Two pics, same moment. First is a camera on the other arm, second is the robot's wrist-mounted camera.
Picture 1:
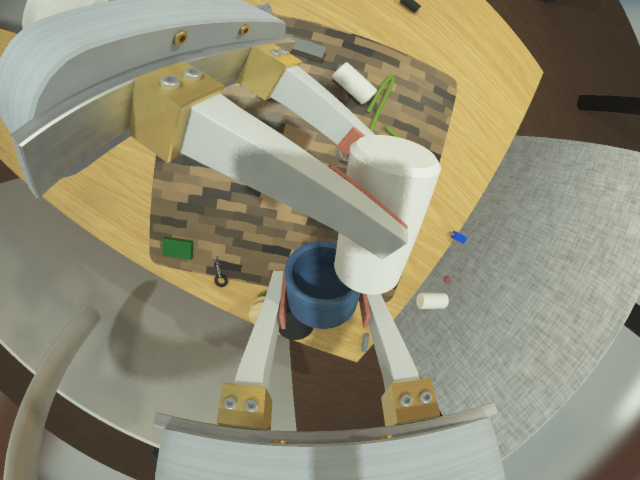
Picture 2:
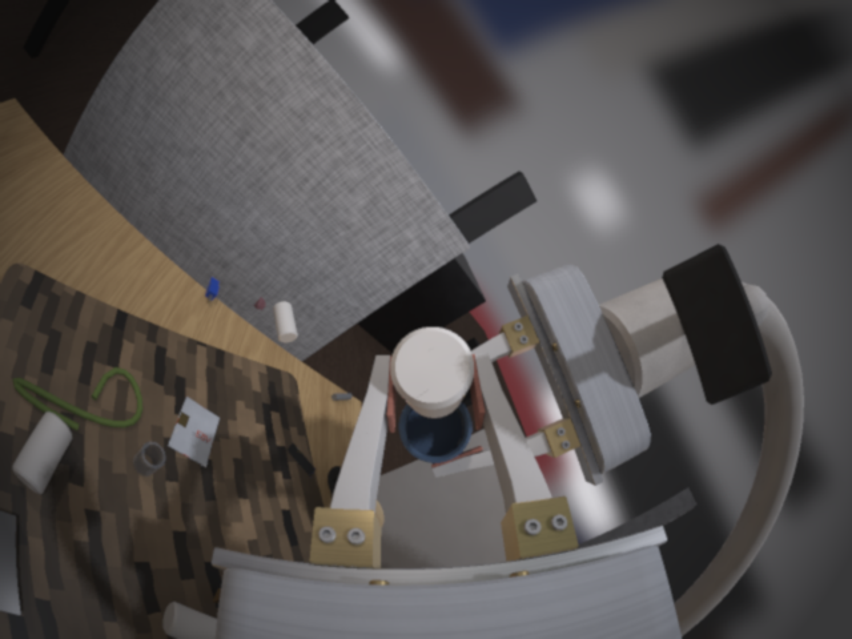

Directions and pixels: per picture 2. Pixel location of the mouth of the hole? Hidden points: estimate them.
(435, 426)

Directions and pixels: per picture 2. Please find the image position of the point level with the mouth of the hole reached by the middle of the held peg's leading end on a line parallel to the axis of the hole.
(433, 390)

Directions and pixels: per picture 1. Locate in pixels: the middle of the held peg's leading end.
(367, 270)

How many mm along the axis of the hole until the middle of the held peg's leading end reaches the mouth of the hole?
6.7 mm

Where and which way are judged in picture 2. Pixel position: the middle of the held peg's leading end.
(434, 388)

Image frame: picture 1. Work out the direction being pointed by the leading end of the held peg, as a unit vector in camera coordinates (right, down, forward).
[-0.07, 0.72, 0.69]

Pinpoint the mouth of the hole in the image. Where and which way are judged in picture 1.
(325, 269)

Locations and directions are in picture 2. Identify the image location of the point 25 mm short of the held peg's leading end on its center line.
(433, 380)

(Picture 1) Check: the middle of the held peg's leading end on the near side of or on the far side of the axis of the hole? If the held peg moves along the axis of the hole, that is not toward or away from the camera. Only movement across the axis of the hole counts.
Near side

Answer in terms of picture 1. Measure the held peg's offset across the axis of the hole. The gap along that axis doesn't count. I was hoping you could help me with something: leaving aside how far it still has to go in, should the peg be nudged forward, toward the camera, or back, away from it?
back

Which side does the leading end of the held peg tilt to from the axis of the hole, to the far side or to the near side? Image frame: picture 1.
Near side

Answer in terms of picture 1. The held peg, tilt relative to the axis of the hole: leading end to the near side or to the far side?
Near side

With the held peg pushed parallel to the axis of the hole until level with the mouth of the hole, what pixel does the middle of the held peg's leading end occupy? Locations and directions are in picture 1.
(364, 278)

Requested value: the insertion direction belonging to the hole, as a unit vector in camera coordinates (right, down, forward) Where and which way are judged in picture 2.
[-0.05, 0.31, 0.95]

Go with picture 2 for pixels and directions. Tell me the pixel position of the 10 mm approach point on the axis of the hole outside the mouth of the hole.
(436, 426)
